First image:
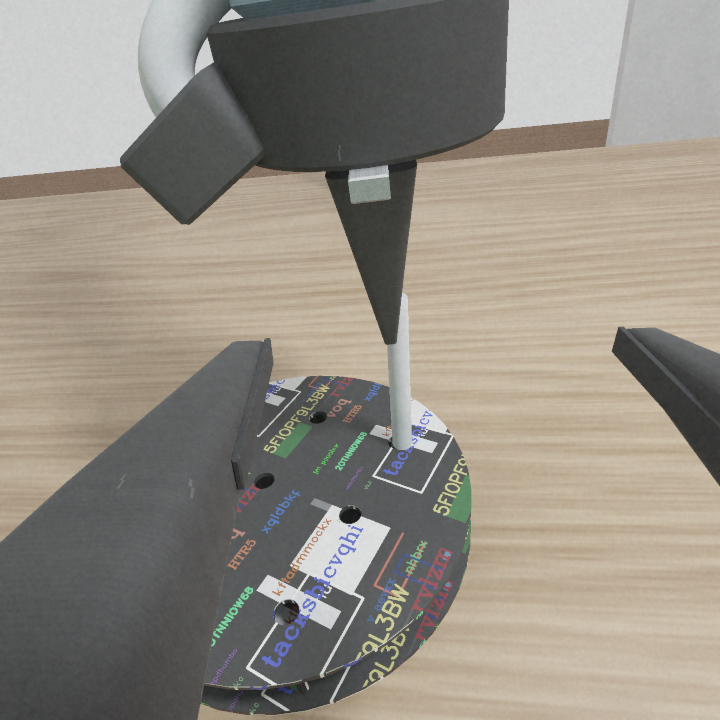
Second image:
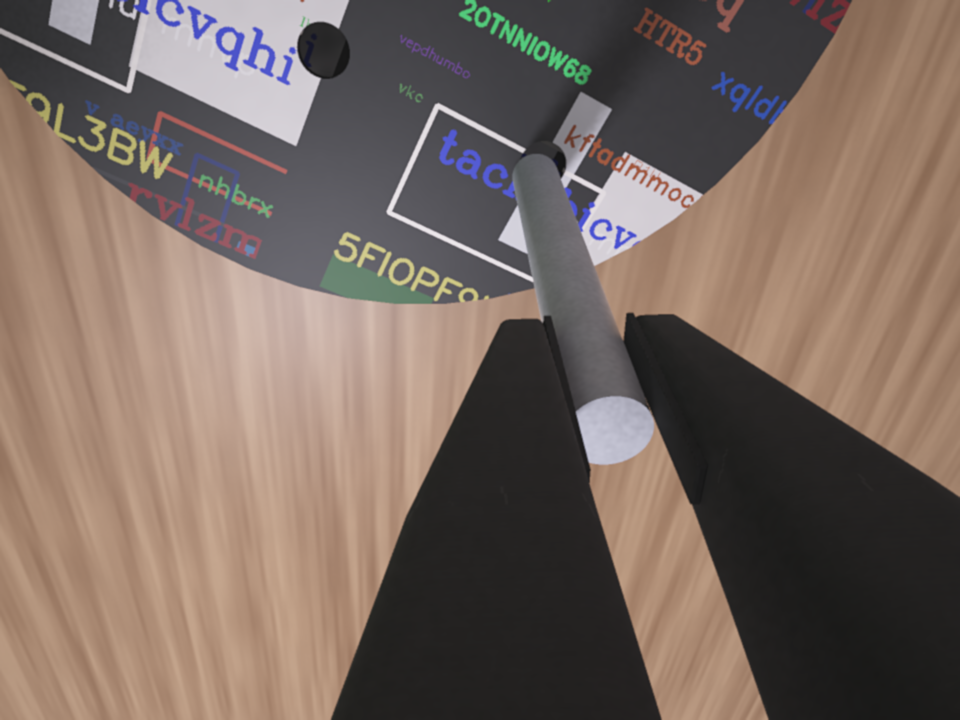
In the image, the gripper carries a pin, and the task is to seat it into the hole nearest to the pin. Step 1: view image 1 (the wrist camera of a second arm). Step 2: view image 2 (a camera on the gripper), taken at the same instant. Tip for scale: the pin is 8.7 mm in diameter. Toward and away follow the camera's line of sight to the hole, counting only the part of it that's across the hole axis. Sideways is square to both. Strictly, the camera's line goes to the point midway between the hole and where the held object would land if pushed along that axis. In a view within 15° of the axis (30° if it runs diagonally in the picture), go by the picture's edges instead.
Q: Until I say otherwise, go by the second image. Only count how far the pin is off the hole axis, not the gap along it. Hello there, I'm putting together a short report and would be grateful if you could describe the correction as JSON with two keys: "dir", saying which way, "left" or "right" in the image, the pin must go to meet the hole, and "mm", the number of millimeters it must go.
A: {"dir": "right", "mm": 2.1}
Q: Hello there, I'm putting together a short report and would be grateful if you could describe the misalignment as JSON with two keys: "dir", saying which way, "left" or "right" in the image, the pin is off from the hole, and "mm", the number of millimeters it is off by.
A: {"dir": "left", "mm": 2.1}
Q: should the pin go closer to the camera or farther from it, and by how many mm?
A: closer to the camera, 1.4 mm
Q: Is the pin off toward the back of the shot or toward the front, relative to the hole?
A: Toward the back
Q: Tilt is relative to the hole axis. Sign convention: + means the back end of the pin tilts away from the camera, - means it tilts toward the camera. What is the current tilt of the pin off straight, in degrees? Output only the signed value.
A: +2
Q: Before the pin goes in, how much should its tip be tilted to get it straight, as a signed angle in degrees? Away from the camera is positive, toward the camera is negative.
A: +2°
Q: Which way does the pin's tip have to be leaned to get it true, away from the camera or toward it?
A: Away
